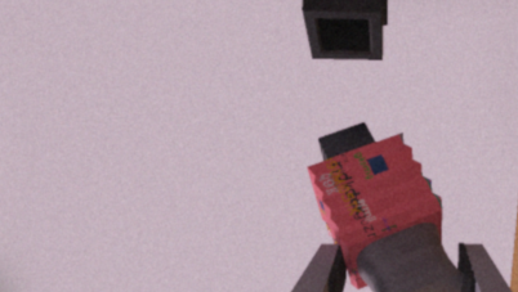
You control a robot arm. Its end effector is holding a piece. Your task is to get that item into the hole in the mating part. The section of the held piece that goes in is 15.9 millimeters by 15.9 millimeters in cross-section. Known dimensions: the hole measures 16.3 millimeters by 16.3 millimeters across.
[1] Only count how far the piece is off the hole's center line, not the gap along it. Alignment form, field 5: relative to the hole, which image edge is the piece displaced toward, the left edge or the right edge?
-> Right edge

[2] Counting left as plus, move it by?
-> 1 mm

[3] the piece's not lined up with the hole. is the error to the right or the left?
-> to the right

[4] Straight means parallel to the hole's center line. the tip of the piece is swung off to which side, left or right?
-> left

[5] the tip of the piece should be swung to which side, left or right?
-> right

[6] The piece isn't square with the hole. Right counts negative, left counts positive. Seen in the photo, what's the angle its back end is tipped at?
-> -22°

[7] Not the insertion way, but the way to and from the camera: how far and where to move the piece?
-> 10 mm closer to the camera

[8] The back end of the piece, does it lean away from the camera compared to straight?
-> No
